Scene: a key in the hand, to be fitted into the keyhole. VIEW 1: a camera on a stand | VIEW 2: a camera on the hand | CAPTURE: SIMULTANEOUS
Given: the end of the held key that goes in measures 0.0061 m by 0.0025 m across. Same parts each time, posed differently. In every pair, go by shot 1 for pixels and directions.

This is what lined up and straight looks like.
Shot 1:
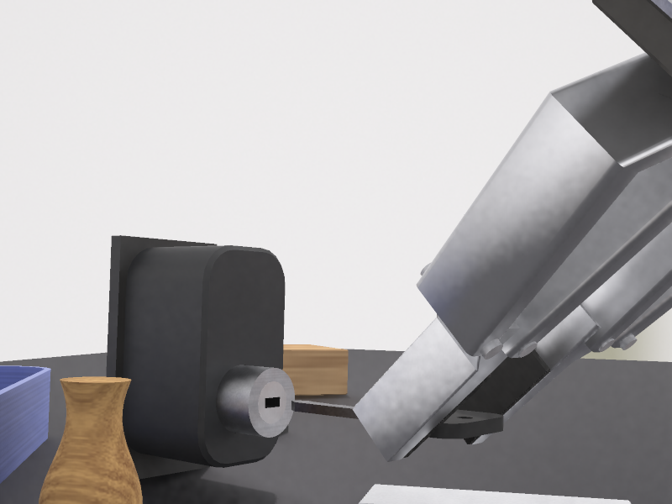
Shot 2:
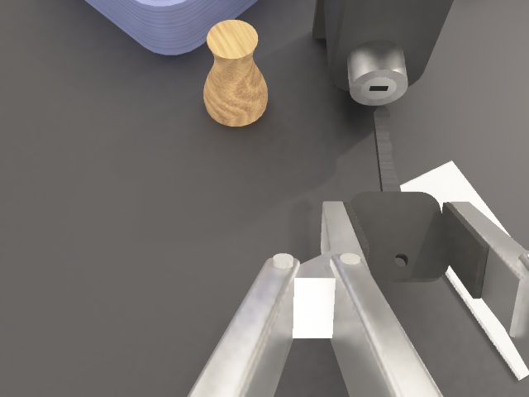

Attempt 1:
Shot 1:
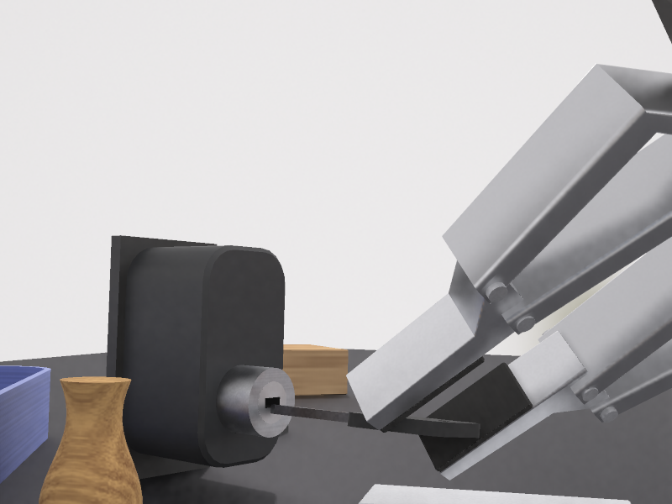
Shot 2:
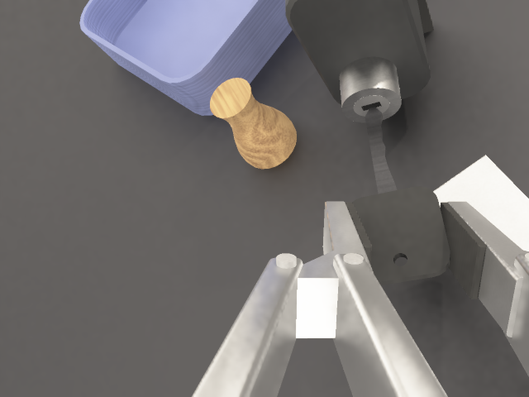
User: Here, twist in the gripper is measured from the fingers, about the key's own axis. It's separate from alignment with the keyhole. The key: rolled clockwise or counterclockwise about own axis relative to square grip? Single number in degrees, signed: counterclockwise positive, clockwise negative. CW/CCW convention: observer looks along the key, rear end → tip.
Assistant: 20
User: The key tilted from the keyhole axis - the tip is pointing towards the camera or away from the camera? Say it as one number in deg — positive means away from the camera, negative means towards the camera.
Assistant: -3
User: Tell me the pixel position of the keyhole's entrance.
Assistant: [272, 402]
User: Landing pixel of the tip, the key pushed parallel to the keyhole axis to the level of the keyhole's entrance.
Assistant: [272, 408]

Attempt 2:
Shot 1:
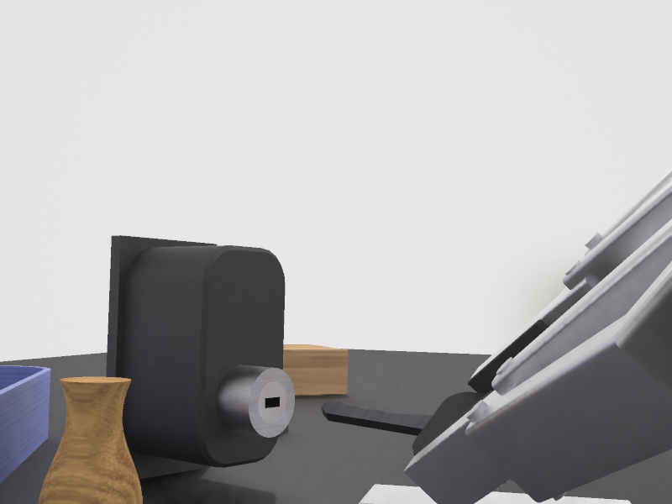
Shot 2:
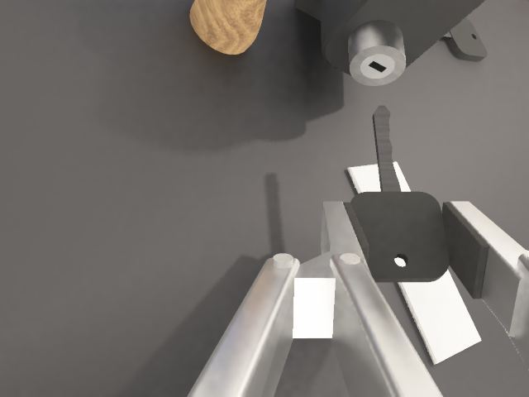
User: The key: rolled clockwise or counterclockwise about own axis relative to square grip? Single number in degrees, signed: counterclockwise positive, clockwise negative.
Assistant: 0
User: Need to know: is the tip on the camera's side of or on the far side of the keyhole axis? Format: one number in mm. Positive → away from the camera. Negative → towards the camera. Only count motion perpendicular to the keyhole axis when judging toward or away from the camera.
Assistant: 0
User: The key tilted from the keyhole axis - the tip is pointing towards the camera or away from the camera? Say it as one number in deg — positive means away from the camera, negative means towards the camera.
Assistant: -5
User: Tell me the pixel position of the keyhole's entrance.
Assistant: [272, 402]
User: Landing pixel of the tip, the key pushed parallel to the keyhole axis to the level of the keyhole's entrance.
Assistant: [272, 402]

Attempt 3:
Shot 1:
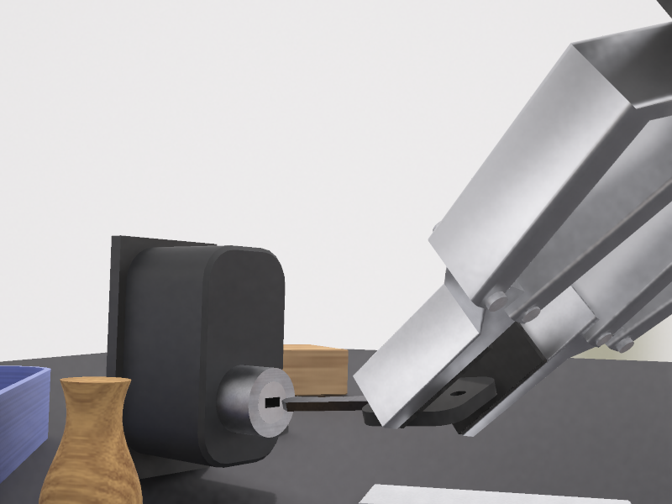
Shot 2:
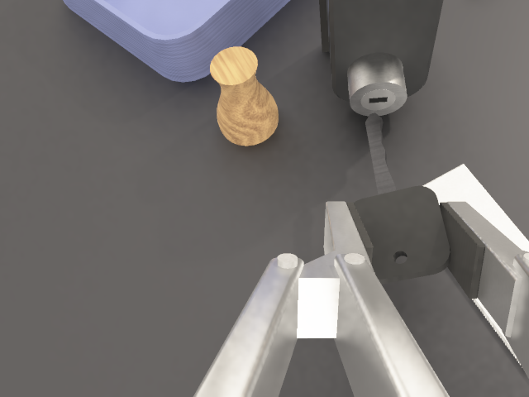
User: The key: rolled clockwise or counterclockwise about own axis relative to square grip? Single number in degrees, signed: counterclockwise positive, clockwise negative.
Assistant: 23
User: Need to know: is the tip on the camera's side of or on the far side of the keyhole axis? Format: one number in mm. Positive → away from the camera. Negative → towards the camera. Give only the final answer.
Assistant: -2
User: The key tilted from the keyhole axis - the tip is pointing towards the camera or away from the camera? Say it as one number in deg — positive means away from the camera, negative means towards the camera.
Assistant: -2
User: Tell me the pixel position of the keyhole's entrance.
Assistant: [272, 402]
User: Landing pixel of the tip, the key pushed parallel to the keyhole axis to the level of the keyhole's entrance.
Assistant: [266, 401]

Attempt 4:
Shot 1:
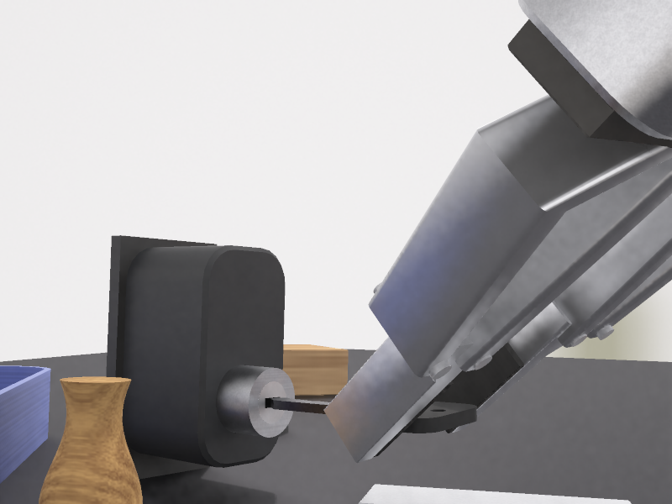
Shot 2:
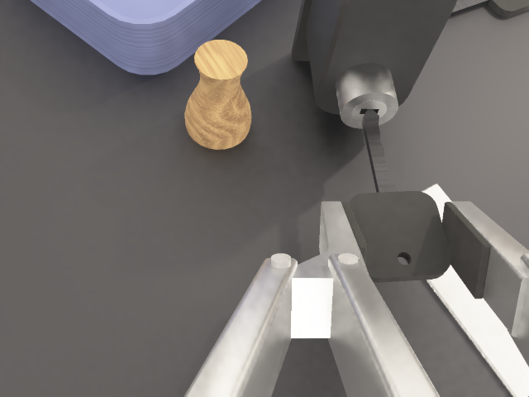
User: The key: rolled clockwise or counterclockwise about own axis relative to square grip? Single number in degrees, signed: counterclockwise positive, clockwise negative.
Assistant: -2
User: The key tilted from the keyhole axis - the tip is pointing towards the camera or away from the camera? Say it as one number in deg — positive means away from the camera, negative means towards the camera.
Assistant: -1
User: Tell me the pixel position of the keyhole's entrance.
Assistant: [272, 402]
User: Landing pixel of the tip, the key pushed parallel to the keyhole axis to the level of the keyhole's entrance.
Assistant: [272, 402]
